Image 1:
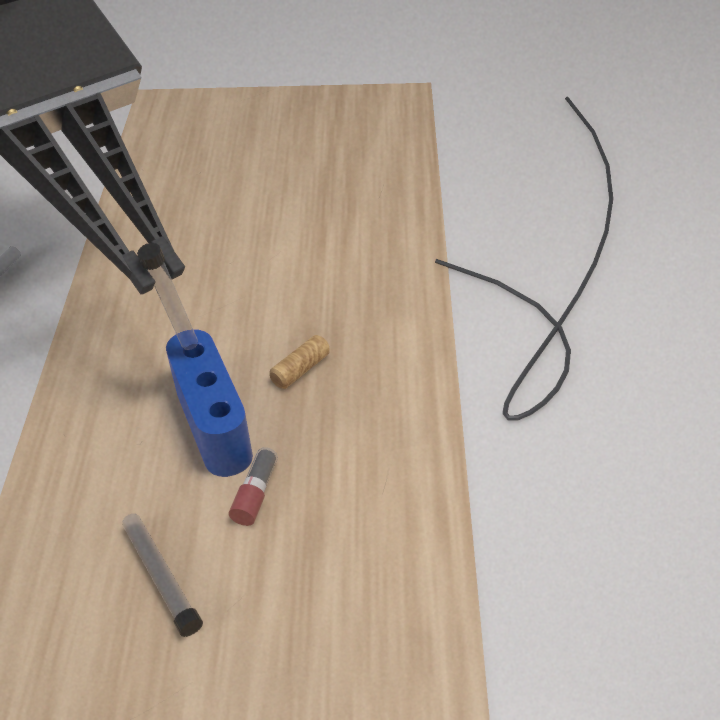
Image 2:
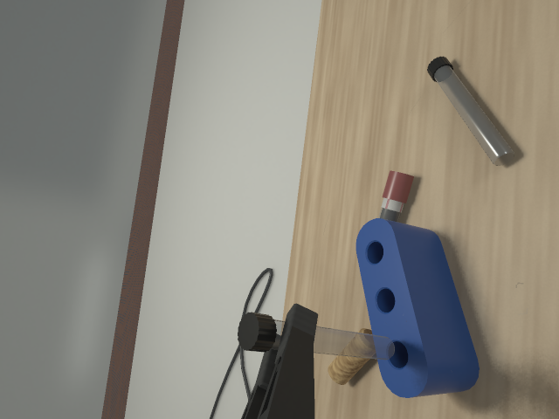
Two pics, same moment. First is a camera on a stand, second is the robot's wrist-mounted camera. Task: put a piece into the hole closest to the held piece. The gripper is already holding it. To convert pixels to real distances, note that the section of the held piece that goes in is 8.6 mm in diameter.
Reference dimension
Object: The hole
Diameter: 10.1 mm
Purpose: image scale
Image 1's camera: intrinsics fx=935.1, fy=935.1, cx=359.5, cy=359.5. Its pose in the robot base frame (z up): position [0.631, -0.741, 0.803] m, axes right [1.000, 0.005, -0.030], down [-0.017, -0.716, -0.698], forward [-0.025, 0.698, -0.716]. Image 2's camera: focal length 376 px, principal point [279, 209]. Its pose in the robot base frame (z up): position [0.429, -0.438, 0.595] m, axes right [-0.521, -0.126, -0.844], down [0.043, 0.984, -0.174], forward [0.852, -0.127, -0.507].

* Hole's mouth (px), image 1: [194, 349]
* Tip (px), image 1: [190, 343]
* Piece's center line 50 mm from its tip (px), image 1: [159, 276]
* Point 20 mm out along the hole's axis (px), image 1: [187, 321]
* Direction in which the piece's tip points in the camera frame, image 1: [0.13, 0.61, 0.78]
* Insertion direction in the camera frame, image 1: [0.03, 0.70, 0.72]
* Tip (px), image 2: [386, 348]
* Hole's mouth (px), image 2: [396, 354]
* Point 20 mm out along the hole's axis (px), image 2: [360, 355]
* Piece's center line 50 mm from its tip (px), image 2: [290, 336]
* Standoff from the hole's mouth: 7 mm
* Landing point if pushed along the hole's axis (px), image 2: [398, 348]
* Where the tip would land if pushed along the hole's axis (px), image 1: [192, 353]
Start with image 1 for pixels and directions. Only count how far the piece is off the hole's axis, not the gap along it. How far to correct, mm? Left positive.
-1 mm
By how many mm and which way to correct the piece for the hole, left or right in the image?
1 mm right
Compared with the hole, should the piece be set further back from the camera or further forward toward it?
Further back
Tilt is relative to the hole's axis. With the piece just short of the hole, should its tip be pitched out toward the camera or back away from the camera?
Out toward the camera
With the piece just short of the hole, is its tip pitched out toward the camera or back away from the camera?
Back away from the camera
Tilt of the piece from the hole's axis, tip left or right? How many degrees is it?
Right, 8°
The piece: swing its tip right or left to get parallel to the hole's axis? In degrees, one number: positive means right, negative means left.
-8
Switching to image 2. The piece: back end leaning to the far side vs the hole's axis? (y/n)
No
